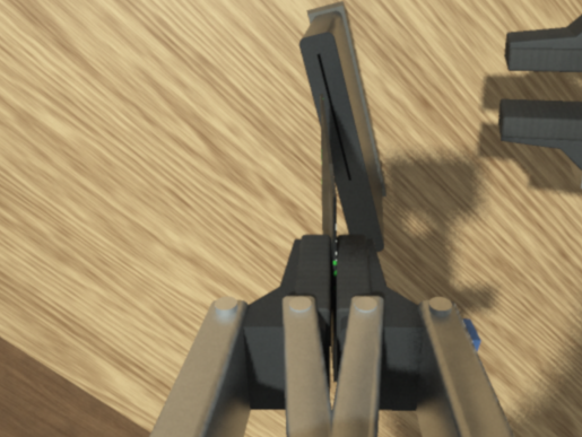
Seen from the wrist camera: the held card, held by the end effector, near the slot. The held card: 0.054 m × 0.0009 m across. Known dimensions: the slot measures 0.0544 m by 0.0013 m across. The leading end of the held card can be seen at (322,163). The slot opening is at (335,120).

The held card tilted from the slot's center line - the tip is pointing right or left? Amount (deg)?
Left, 6°
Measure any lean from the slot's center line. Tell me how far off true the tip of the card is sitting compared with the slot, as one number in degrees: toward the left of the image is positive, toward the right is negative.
6°
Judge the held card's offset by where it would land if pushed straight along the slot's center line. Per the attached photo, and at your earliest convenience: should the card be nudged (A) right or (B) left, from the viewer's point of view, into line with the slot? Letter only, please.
A
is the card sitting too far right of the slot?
no
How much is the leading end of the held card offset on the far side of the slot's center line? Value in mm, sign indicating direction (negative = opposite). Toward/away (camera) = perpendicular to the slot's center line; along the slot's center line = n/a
+11
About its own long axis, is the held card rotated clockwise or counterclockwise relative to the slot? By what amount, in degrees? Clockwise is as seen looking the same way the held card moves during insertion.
Clockwise, 14°
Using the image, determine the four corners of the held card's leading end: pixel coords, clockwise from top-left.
(320,97), (322,97), (324,222), (321,222)
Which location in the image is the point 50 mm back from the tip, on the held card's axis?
(328,226)
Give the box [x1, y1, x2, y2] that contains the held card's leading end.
[320, 97, 324, 222]
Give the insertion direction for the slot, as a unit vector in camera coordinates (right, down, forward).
[0.07, -0.41, 0.91]
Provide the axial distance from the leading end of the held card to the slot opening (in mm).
19 mm
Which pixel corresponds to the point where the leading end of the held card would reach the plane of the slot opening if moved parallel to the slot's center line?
(326,145)
